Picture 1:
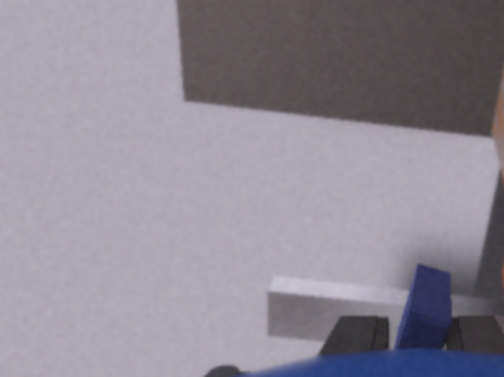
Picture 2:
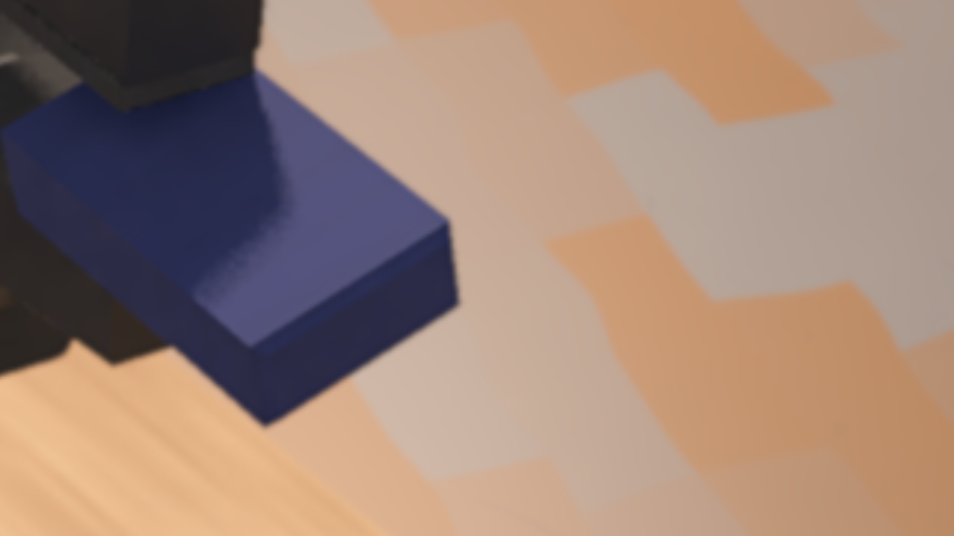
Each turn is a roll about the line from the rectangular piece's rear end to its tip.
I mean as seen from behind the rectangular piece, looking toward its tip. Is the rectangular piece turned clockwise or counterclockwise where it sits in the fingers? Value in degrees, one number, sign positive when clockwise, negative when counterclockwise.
16
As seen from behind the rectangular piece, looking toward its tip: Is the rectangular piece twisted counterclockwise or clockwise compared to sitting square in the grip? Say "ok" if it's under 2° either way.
Clockwise
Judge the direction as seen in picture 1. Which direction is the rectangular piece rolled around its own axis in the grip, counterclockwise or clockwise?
Clockwise
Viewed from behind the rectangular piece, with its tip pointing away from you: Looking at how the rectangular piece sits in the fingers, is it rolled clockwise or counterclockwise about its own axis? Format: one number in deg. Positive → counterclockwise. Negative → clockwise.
-16
